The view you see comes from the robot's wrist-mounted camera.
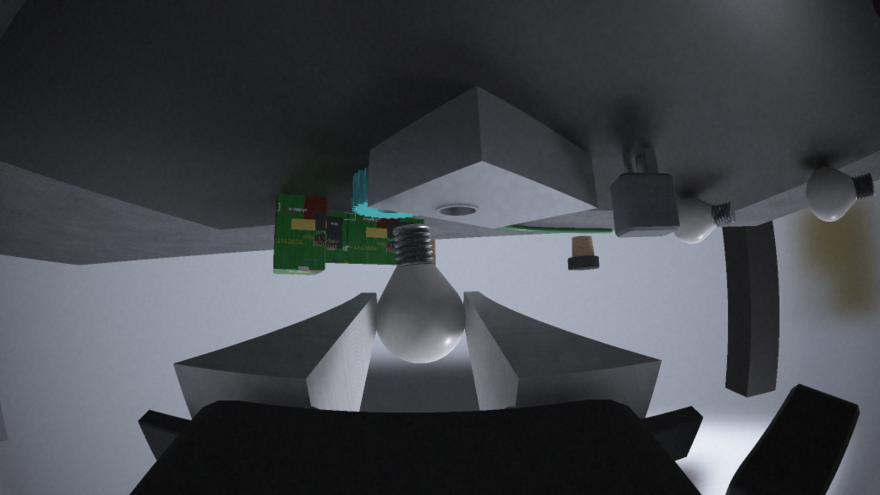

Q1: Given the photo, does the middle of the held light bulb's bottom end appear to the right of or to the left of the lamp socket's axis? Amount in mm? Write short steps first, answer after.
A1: Leading end at (411, 227), lamp socket at (457, 211)
Gap along the axis ≈ 11.4 mm
Pushed straight in, it lands at (411, 202)
Its miss has a component of 46.3 px left
Scale that way ≈ 2.14 px/mm
Offset = 46.3 / 2.14 = 21.6 mm
Answer: Left, 21.6 mm

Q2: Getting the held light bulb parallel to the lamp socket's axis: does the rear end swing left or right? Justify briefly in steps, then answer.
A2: Leading end at (411, 227)
50 mm back along its center line: (422, 342)
If it were straight, that would be at (412, 343)
The difference has a component of 10.0 px right
At about 2.33 px/mm, that's 10.0 / 2.33 = 4.3 mm
Its rear end leans asin(4.3 / 50) = 5° that way, so its leading end points left
Answer: Left

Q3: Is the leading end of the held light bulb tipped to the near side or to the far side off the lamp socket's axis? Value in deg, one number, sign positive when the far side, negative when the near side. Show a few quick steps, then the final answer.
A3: If it were straight, the held light bulb would be seen about 79° from end-on
It's seen about 79° from end-on
Its rear end leans 79 - 79 = 0°
Answer: 0

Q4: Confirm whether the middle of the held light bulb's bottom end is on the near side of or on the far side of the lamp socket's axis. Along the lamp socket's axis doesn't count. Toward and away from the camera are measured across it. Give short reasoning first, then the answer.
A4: Leading end at (411, 227), lamp socket at (457, 211)
Gap along the axis ≈ 11.4 mm
Pushed straight in, it lands at (411, 202)
Its miss has a component of 9.4 px to the near side
Scale that way ≈ 0.54 px/mm
Offset = 9.4 / 0.54 = 17.4 mm
Answer: Near side
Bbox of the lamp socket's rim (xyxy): [439, 206, 476, 215]
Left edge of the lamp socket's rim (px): (439, 211)
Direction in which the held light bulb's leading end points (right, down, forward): [-0.10, -0.99, 0.11]
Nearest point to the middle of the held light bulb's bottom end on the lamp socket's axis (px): (458, 234)
